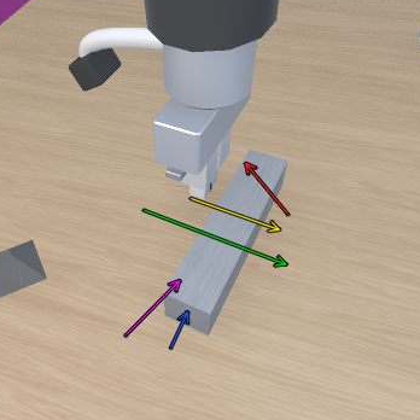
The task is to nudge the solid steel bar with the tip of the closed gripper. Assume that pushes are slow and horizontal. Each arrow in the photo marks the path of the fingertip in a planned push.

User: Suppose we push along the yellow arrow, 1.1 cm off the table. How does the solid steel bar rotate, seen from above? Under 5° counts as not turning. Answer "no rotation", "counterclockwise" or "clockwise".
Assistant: clockwise
